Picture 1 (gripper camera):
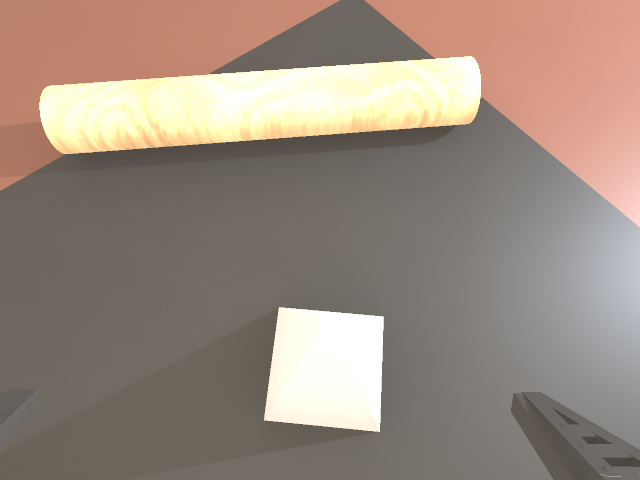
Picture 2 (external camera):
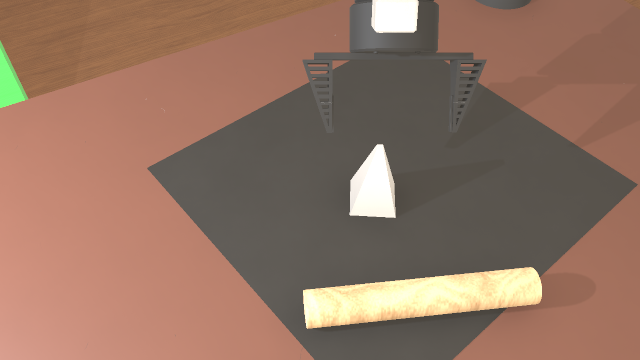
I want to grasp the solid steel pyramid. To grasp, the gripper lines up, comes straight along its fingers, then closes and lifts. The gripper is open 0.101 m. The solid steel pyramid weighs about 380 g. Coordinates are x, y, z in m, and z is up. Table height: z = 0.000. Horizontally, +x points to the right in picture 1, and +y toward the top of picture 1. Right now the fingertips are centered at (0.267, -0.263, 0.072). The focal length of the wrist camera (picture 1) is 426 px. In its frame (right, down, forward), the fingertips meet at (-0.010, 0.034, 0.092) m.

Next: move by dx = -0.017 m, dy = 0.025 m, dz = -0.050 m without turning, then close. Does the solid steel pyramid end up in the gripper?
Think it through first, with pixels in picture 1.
Open fingertips: (98, 330) and (389, 331)
Their height above the table: 0.022 m
Way in: clear.
The fingers overlap it by 0.031 m from their tips.
Width at the pads: 0.031 m
Once gripped, the pads press on it about 15° from head-on.
Weight: about 380 g
Center of mass: (327, 358)
The pads can hold that.
Answer: Yes

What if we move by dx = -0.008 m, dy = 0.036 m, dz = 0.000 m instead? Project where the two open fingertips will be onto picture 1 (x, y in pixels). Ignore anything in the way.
(47, 245) and (453, 247)
